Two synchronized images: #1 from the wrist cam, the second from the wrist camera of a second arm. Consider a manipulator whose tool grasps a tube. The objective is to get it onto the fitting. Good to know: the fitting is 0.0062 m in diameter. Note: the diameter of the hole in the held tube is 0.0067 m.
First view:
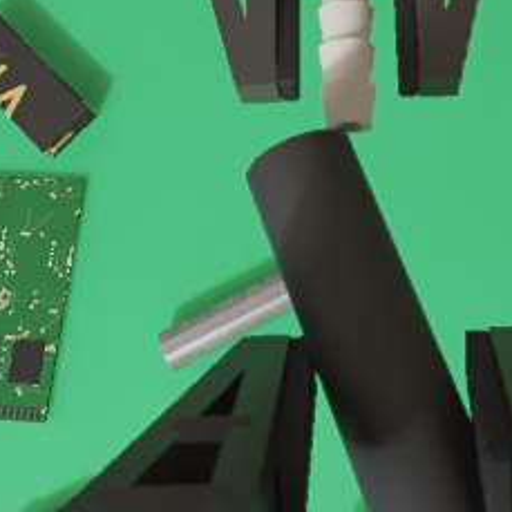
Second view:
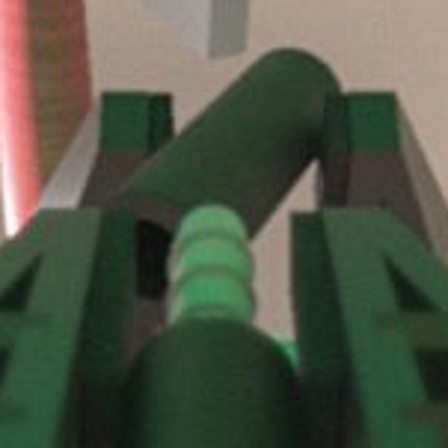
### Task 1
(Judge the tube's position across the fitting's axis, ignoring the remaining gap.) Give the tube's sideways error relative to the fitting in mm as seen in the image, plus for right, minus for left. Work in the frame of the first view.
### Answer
-5.4 mm
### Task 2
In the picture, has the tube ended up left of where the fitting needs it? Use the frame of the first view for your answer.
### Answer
Yes
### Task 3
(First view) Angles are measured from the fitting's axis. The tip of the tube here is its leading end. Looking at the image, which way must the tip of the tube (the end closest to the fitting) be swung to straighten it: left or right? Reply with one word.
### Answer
right
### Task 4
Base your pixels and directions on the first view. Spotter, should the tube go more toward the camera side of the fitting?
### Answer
No
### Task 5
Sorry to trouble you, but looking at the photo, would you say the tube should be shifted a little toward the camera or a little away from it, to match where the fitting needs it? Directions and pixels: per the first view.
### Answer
away
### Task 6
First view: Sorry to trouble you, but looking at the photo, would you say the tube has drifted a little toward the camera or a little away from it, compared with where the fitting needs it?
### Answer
toward
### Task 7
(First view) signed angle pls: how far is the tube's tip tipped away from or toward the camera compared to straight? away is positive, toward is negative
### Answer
+6°
